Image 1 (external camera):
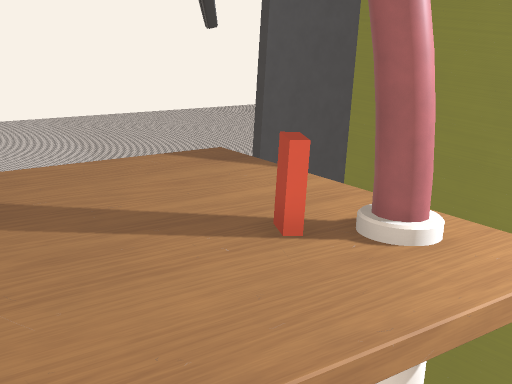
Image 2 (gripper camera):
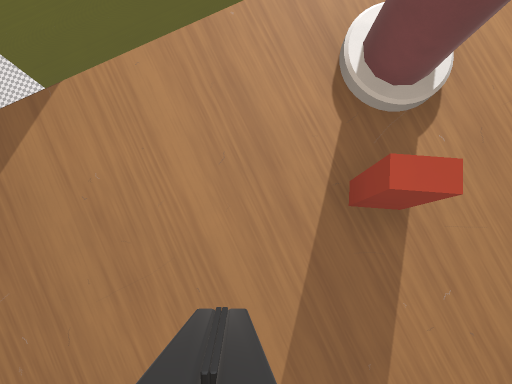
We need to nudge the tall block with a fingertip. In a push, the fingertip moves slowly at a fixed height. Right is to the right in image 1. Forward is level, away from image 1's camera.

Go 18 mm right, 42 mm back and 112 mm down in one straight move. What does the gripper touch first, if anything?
Nothing
